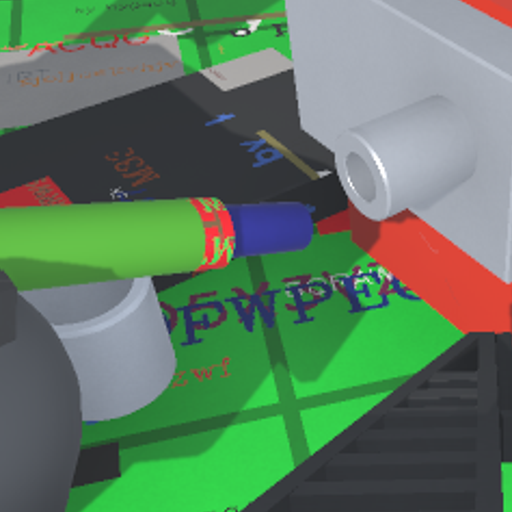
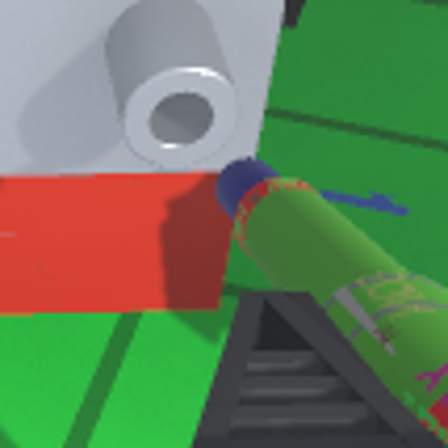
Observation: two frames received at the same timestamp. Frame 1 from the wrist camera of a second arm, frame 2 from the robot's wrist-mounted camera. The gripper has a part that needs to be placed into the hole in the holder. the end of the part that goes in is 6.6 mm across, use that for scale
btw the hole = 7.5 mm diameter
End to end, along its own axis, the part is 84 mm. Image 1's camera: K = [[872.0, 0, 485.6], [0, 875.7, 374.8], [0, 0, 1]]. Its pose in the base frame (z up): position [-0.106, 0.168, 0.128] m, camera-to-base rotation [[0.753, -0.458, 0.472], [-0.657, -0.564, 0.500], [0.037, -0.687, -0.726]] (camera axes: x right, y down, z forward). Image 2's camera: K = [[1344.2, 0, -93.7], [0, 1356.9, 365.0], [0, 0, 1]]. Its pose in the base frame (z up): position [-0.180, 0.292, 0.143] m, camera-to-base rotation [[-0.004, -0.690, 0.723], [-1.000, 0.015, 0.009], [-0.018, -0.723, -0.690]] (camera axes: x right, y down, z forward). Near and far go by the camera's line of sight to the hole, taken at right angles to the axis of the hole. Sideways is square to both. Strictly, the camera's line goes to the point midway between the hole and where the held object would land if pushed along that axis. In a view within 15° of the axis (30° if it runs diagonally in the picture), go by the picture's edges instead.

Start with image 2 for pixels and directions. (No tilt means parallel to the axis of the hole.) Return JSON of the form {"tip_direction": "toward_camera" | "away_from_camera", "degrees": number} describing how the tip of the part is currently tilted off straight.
{"tip_direction": "away_from_camera", "degrees": 20}
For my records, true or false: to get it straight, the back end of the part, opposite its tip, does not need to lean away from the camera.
False
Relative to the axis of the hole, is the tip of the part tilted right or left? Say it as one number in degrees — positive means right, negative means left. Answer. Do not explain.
-9
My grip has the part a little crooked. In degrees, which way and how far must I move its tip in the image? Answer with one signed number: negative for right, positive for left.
-9°
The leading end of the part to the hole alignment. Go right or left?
left
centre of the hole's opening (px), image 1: [360, 177]
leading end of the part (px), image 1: [298, 226]
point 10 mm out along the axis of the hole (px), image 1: [302, 202]
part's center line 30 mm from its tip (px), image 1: [78, 244]
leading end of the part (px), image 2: [244, 186]
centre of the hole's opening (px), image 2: [181, 120]
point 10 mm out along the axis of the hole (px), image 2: [195, 171]
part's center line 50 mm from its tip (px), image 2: [415, 359]
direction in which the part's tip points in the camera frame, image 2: [-0.02, -0.38, 0.93]
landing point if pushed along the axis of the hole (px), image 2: [221, 116]
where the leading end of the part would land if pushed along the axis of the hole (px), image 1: [379, 189]
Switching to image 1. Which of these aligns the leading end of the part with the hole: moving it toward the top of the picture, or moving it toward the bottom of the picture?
up
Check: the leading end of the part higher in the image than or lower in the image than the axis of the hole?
lower
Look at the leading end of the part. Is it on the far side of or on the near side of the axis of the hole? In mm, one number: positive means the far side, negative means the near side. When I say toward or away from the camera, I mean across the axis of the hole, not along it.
-3.9
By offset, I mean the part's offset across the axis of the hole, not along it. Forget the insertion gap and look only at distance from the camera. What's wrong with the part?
Too close to the camera.
